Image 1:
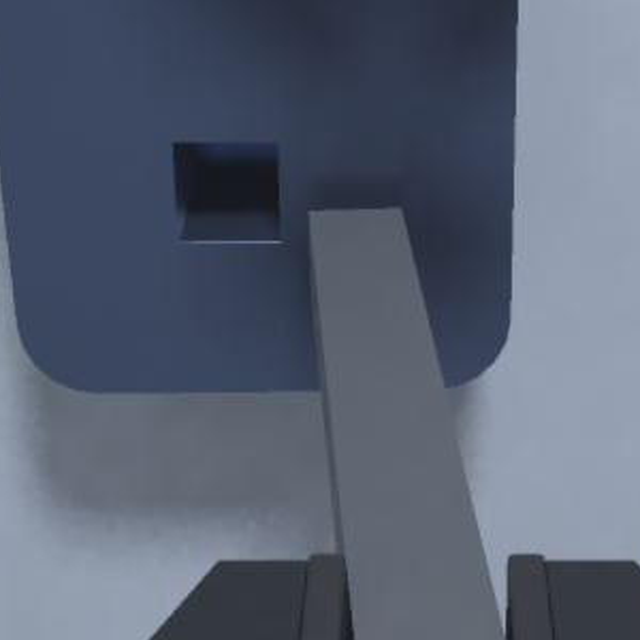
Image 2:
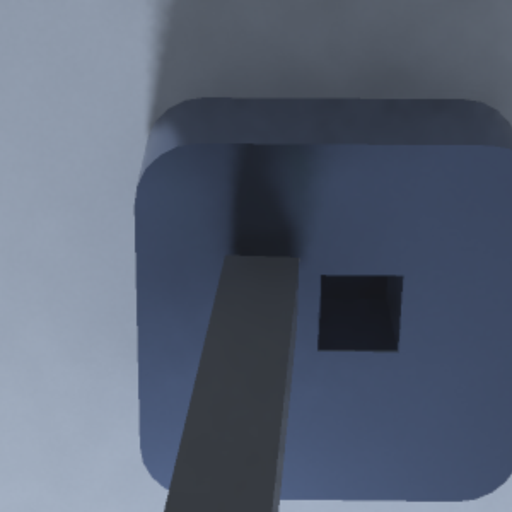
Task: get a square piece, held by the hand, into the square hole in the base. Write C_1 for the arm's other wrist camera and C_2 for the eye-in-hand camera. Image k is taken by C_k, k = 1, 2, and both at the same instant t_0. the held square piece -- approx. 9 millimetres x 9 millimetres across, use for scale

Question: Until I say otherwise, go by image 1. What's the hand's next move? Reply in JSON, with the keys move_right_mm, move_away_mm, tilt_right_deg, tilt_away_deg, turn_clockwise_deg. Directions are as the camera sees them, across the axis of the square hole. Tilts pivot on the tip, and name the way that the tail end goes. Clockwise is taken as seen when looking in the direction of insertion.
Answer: {"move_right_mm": -13.1, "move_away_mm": -2.9, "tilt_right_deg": -4, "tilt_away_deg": 1, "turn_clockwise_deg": 0}
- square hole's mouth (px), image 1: (227,193)
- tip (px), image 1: (355,252)
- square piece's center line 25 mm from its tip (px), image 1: (373,361)
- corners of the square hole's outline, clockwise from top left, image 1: (171,143), (277,143), (281,241), (178,242)
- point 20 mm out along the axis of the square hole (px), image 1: (210,270)
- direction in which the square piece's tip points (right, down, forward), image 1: [-0.10, -0.44, 0.89]
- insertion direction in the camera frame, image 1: [-0.03, -0.45, 0.89]
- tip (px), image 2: (261,290)
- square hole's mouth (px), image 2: (360,313)
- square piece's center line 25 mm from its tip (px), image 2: (247,378)
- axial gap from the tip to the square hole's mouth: 0.0043 m
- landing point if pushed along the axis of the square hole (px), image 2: (261,277)
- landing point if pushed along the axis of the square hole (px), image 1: (356,236)
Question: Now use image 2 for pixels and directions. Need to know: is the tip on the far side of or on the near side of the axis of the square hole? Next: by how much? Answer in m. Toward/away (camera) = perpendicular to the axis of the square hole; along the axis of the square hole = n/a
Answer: 0.0063 m to the near side
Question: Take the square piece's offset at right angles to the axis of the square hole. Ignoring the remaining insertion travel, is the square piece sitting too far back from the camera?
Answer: No.
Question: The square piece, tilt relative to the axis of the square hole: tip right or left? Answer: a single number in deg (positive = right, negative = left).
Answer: +4
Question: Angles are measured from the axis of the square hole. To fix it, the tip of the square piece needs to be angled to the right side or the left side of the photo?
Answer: It needs to be angled to the left side.
